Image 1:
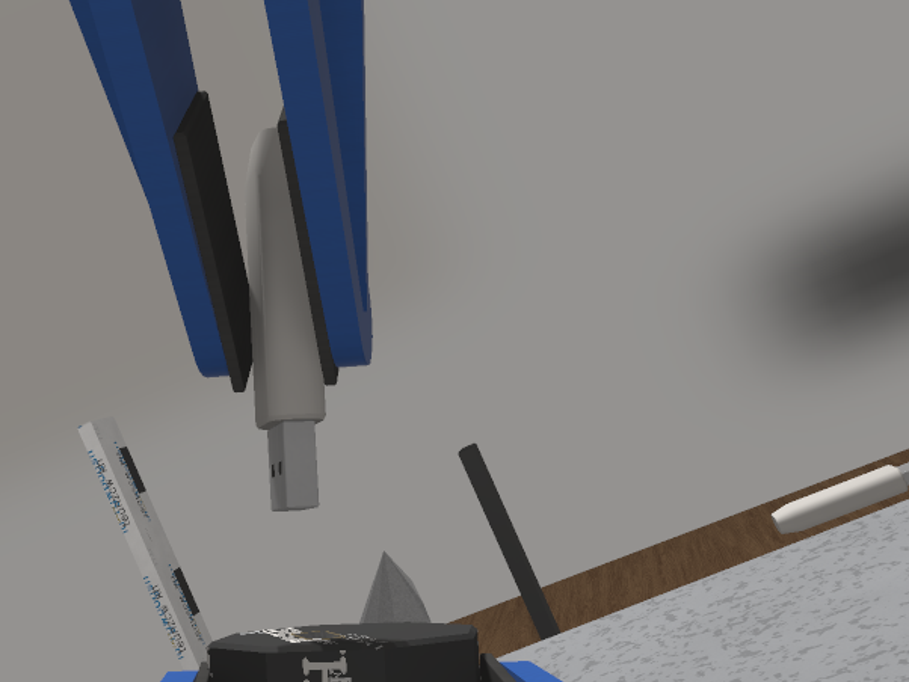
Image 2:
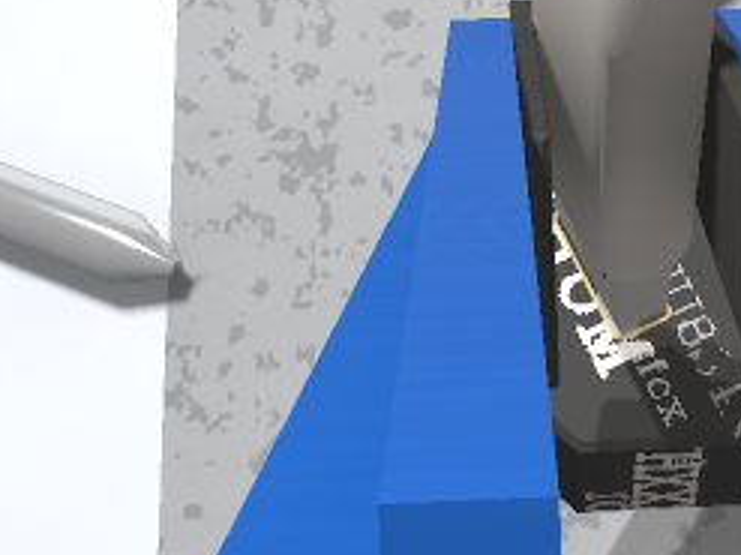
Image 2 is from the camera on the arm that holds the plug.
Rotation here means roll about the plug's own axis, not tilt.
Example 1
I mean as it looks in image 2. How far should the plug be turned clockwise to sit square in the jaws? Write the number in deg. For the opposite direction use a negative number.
+23
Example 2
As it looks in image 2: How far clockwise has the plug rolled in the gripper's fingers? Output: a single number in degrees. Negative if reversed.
-23
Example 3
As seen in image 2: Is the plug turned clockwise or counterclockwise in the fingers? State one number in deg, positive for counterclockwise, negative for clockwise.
+23
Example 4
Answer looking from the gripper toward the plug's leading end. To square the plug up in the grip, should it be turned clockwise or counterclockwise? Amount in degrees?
clockwise, 23°
